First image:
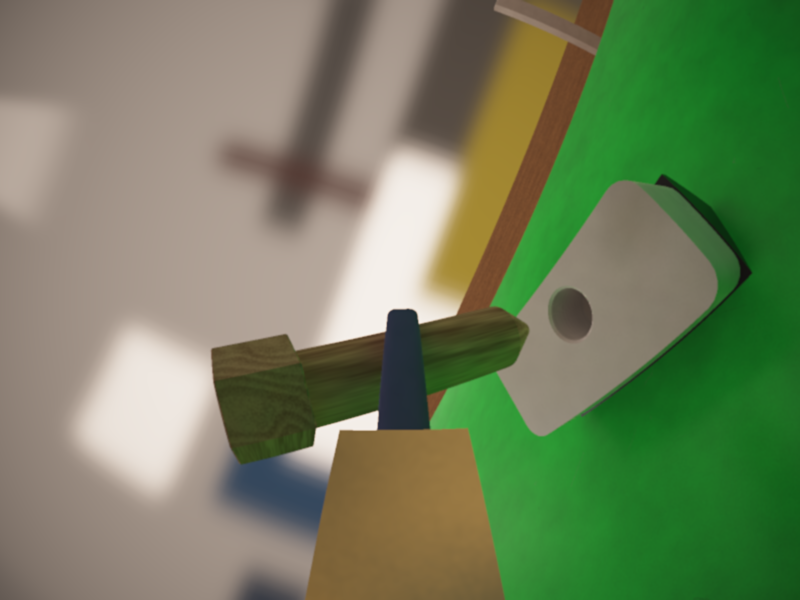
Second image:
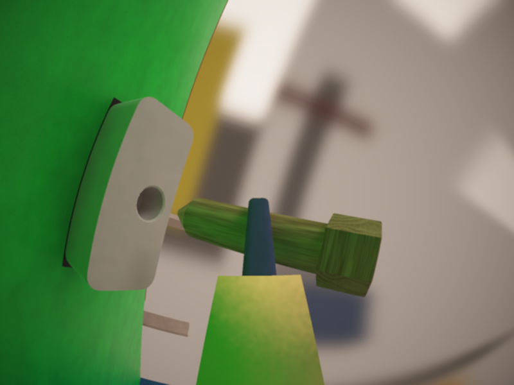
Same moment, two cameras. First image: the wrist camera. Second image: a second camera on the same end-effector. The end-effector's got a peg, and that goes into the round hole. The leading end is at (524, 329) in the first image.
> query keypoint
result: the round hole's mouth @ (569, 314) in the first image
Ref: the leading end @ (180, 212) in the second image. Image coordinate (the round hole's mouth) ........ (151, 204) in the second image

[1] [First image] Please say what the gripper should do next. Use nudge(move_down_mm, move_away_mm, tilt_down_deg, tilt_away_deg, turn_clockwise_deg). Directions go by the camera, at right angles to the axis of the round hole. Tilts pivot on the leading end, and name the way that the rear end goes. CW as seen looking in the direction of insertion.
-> nudge(0.0, 0.1, 0, 0, 0)
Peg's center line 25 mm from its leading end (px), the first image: (476, 343)
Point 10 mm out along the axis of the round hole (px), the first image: (555, 319)
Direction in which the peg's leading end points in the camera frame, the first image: [0.89, -0.17, 0.43]
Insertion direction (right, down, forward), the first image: [0.89, -0.17, 0.43]
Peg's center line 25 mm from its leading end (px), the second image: (211, 221)
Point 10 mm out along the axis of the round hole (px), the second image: (160, 206)
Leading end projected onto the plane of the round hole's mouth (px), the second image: (151, 204)
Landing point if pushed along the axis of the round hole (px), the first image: (569, 314)
